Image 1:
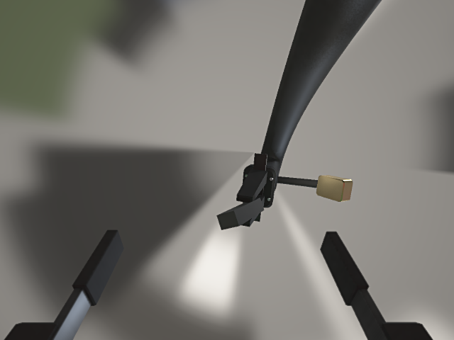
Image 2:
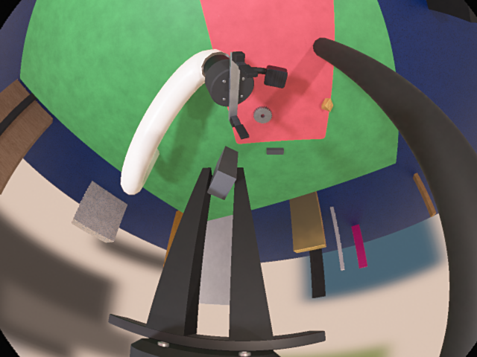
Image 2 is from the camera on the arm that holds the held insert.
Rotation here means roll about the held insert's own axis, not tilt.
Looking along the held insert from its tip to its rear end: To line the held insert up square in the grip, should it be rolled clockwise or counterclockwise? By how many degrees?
27 degrees clockwise
